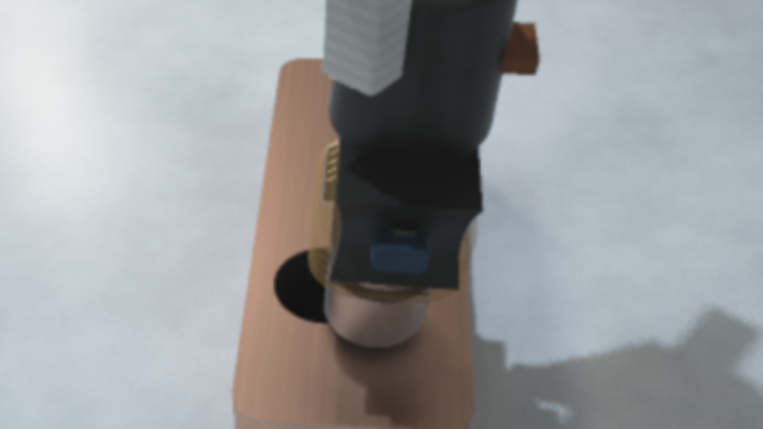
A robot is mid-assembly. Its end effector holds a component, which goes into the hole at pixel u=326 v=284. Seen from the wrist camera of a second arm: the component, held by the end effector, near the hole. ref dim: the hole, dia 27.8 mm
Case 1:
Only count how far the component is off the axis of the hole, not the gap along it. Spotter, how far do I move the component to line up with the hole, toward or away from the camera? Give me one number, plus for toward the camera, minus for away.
-10 mm
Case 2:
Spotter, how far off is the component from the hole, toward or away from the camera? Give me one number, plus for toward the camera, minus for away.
+10 mm
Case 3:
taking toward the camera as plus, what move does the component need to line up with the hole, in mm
-10 mm
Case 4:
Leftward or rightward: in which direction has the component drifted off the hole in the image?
Rightward
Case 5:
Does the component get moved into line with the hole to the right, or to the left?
left
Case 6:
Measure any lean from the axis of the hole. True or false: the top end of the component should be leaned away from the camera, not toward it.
True
